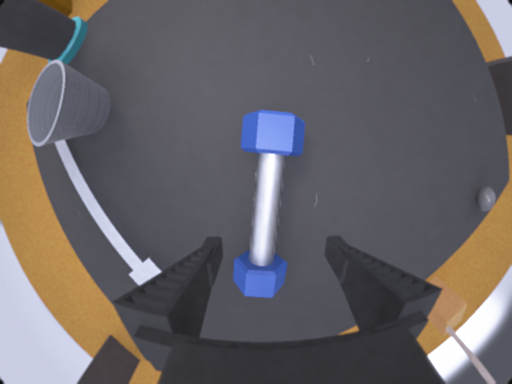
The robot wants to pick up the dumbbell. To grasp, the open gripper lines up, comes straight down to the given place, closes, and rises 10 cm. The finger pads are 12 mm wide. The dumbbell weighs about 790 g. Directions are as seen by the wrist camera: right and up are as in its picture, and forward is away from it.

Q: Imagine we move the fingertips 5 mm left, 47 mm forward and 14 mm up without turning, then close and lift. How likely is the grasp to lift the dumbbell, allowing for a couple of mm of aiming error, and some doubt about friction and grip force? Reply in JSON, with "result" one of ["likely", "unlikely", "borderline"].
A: {"result": "unlikely"}

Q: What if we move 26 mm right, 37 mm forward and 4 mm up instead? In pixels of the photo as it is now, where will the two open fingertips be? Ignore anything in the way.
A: (263, 229) and (339, 228)

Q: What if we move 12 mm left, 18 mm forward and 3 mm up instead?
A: (209, 235) and (300, 236)

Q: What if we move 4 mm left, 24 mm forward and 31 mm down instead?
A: (223, 276) and (306, 275)

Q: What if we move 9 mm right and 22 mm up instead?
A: (237, 212) and (339, 211)

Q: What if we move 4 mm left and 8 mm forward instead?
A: (218, 243) and (315, 243)

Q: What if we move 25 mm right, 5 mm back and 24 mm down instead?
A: (262, 287) and (358, 279)

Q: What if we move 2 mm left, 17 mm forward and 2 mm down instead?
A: (224, 243) and (314, 243)

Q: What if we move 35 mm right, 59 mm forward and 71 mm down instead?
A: (270, 298) and (331, 293)
